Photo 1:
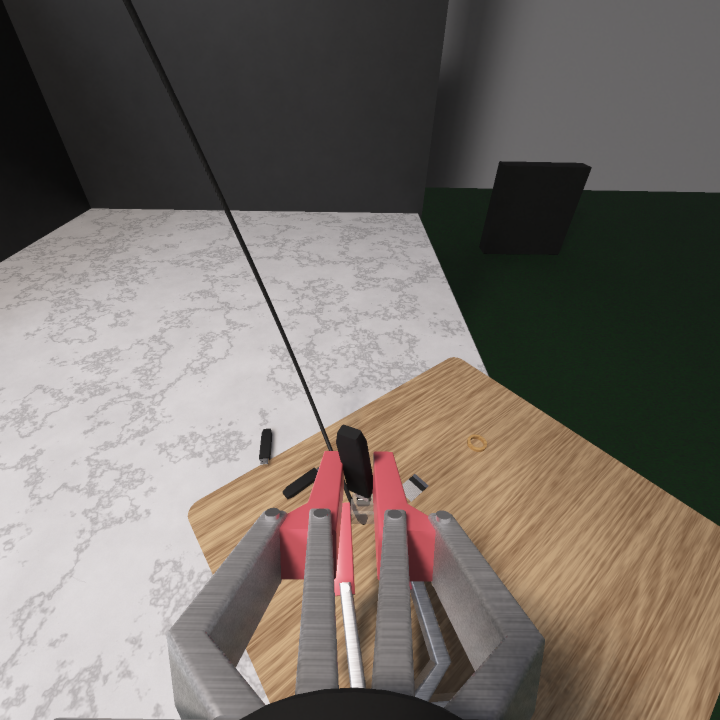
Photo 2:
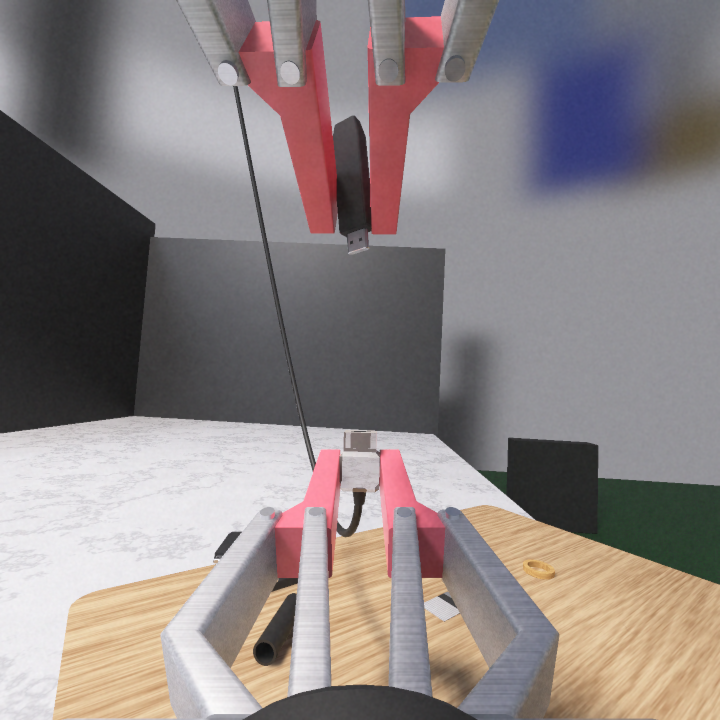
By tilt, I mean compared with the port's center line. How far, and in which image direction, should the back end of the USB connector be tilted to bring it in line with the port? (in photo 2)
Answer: 6° to the right

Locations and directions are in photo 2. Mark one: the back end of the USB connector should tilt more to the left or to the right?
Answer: right

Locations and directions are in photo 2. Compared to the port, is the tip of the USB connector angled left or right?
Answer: Right.

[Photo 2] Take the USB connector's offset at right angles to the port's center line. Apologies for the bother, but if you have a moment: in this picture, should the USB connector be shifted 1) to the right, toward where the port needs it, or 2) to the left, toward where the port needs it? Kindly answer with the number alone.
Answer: 1

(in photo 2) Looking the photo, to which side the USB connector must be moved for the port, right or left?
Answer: Right

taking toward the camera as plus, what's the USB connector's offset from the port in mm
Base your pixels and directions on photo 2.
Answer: +37.3 mm

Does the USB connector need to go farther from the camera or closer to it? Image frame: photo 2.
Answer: Farther from the camera, by 37.3 mm.

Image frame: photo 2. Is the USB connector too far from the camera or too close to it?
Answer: Too close to the camera, by 37.3 mm.
